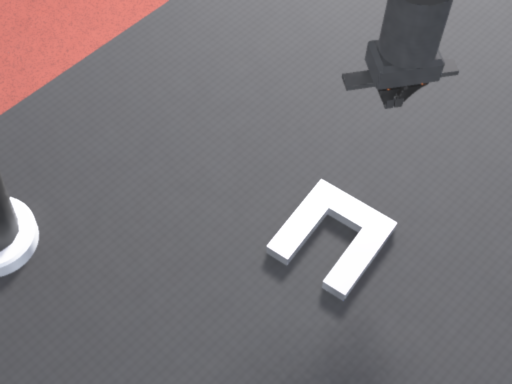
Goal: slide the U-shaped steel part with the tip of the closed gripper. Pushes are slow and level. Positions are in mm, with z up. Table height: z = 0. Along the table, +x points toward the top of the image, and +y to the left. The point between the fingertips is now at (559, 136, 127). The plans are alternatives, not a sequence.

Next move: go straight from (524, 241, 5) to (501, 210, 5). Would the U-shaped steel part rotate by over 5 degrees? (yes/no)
no

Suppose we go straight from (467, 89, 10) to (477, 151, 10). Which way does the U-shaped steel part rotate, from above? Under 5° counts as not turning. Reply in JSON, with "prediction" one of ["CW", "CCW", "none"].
{"prediction": "none"}

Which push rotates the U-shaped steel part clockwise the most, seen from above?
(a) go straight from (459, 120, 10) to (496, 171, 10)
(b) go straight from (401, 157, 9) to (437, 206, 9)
(b)

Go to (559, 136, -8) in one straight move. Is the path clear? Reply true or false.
false
